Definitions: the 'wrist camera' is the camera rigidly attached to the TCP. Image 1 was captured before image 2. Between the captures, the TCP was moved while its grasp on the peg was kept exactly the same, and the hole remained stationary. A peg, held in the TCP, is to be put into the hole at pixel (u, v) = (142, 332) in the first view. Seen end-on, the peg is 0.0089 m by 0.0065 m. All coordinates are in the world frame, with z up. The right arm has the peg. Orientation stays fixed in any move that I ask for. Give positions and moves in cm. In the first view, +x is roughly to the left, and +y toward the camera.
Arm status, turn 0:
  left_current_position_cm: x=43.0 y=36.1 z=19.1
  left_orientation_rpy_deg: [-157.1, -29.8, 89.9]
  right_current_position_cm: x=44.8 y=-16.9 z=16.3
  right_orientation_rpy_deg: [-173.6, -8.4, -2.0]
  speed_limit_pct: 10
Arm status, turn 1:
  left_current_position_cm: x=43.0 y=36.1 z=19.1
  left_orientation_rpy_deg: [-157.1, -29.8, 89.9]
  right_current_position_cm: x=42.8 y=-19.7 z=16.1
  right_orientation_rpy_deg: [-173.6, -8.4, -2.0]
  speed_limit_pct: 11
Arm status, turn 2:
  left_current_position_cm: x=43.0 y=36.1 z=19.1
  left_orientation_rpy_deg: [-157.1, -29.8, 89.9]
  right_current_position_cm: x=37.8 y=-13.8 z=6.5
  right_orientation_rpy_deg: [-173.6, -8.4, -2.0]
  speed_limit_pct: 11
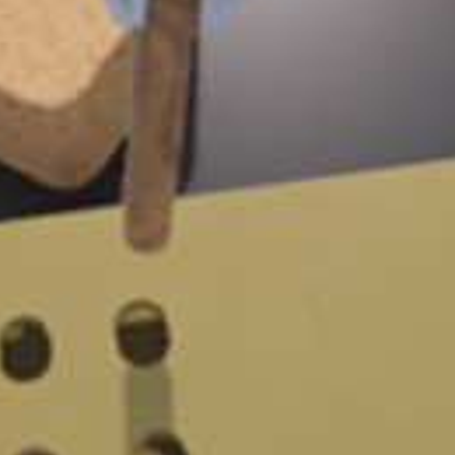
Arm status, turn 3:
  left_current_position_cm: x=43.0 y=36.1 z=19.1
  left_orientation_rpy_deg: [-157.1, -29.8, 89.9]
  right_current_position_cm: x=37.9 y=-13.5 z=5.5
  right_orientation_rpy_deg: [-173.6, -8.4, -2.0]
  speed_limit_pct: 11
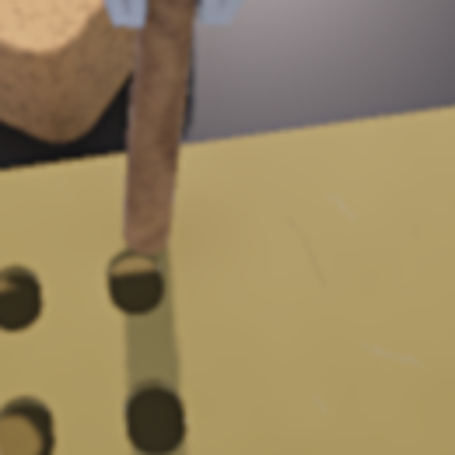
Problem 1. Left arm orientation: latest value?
[-157.1, -29.8, 89.9]
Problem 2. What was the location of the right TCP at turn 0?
x=44.8 y=-16.9 z=16.3
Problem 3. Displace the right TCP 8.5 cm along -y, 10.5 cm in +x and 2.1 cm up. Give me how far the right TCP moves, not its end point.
x=10.5 y=-8.5 z=2.1
